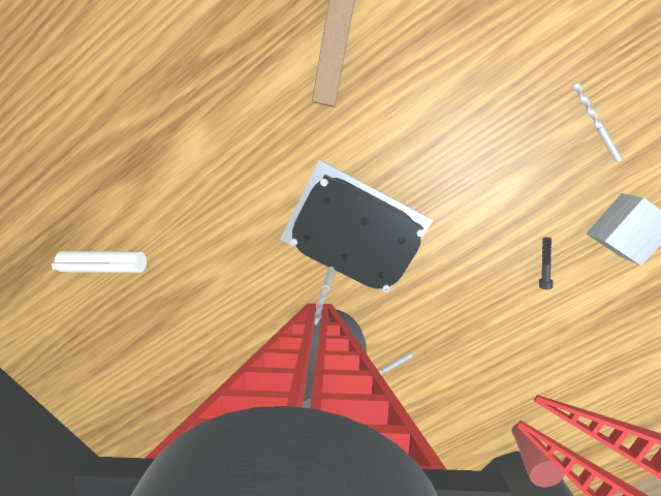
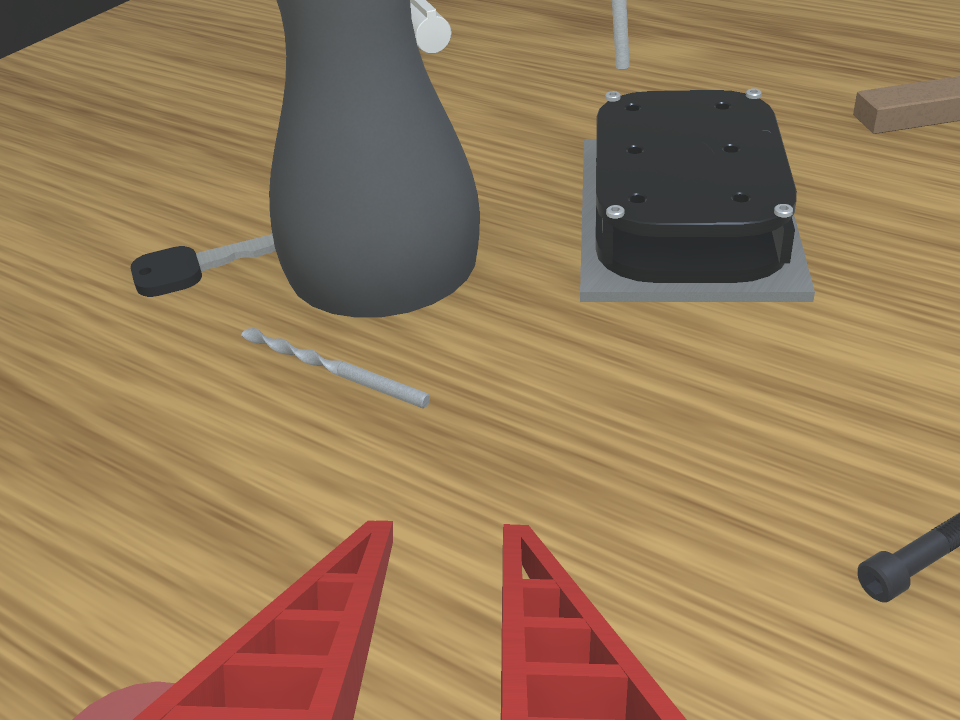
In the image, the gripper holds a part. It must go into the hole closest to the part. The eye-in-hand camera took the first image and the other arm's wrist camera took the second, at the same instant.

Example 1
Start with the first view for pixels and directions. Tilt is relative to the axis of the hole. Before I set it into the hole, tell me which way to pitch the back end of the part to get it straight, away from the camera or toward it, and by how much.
Toward the camera by 3°
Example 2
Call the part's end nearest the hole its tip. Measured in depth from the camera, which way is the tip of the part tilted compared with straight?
Toward the camera
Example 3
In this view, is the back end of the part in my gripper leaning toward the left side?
Yes
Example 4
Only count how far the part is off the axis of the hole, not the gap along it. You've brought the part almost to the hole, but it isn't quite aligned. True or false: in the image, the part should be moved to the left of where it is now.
False
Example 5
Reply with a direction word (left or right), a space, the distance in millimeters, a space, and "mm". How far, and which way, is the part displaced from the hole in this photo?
left 8.8 mm
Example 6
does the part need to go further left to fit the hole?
no
